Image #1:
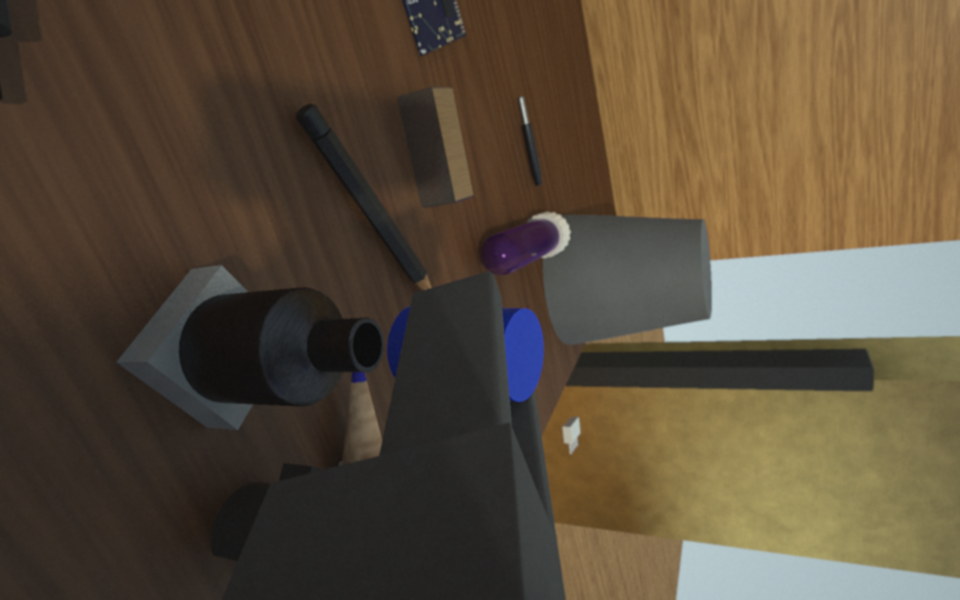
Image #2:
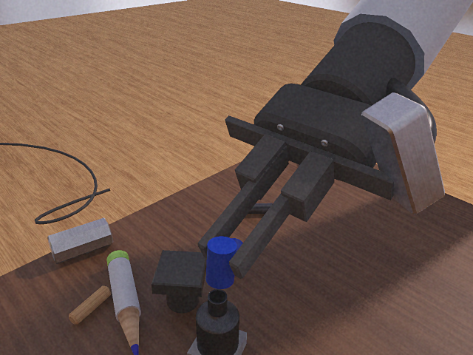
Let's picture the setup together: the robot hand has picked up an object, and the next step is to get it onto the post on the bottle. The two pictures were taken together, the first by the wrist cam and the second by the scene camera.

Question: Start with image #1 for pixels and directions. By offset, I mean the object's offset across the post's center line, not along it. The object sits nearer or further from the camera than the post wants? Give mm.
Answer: Nearer, 1.8 mm.

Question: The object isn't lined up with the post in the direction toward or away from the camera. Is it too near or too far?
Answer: Too near

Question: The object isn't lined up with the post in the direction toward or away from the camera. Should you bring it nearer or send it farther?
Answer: Farther

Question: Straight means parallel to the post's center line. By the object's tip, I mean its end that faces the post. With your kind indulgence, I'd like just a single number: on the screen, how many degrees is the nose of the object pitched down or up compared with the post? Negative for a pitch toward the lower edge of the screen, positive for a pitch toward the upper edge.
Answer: +4°

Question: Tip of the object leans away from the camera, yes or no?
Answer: Yes

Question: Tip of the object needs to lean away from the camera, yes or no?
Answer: No

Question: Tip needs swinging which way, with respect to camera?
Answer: Toward the camera.
